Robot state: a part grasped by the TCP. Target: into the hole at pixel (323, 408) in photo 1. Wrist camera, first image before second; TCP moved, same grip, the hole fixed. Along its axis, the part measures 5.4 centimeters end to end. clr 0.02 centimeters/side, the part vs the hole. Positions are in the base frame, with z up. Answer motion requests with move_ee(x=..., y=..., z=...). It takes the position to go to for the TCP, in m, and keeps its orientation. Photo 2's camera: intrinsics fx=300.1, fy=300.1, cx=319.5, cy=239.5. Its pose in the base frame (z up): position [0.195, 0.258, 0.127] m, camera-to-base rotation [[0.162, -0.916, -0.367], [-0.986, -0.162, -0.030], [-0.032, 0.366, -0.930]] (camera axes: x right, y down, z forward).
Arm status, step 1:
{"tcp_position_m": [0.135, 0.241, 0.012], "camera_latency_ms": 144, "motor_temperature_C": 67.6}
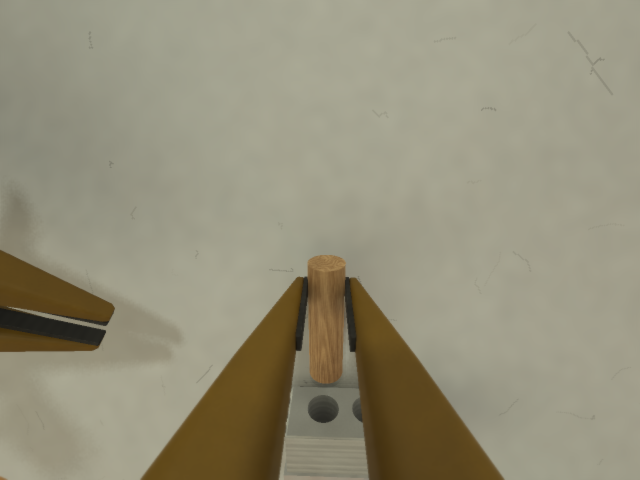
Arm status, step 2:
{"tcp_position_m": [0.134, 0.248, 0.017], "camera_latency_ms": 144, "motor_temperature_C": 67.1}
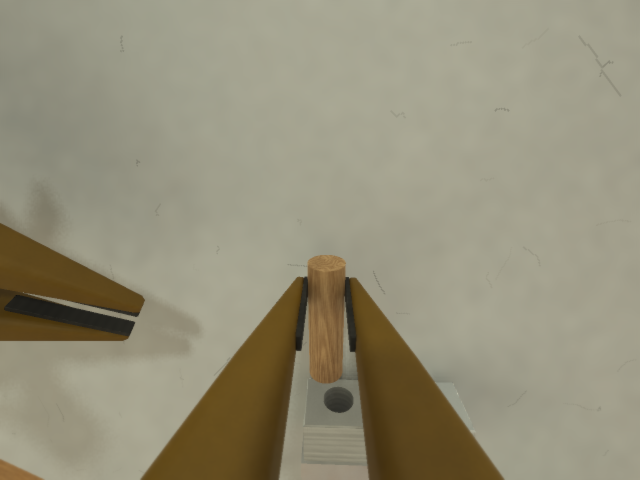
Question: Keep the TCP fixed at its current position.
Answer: move_ee(x=0.134, y=0.248, z=0.017)

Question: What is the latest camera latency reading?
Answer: 144 ms
